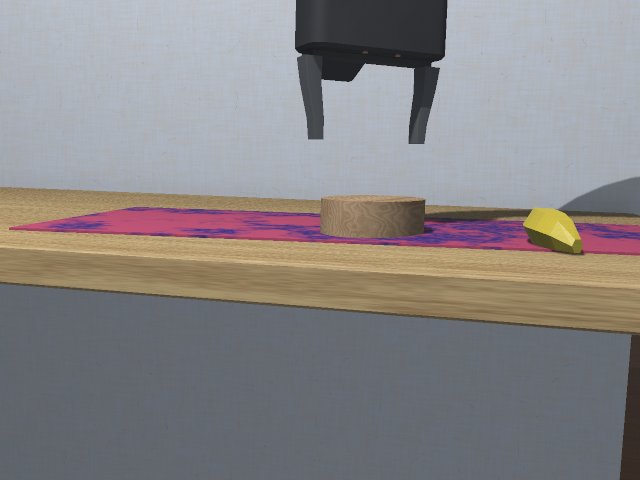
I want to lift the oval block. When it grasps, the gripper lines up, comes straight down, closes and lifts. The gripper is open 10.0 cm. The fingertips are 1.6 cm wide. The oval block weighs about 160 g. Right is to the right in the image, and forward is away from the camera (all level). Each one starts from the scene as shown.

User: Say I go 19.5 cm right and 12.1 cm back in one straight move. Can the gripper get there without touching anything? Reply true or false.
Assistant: true

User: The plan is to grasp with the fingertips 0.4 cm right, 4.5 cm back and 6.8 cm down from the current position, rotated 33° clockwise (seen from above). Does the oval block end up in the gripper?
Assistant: Yes

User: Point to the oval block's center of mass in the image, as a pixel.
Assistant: [373, 214]

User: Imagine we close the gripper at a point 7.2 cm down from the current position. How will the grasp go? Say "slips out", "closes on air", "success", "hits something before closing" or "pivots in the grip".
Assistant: slips out

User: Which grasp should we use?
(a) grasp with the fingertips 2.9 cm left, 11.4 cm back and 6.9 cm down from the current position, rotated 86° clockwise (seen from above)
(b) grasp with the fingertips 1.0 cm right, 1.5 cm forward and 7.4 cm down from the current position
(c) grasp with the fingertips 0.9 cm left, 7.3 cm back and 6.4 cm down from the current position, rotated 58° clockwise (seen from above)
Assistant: (c)

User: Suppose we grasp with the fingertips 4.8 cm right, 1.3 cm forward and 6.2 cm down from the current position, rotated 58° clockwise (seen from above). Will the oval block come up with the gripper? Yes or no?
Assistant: No

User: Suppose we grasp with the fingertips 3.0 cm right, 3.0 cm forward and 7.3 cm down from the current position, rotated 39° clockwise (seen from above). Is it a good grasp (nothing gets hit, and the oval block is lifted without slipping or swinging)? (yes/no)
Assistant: no

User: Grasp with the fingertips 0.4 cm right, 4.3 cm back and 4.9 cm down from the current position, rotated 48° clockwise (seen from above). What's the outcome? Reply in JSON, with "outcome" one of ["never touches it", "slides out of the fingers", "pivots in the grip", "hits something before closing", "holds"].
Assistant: {"outcome": "never touches it"}

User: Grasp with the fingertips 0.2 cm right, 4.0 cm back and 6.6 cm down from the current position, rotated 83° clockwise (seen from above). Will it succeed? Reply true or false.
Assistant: false

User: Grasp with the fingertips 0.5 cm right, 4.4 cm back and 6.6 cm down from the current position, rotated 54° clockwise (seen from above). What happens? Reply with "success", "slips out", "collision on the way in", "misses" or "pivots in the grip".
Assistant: success

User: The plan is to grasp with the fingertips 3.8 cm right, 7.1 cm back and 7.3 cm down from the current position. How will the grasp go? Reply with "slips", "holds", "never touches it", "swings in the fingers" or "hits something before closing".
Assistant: hits something before closing

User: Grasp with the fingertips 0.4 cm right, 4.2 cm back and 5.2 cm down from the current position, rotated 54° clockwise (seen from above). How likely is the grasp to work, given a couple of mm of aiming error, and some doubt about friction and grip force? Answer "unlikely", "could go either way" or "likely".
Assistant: could go either way
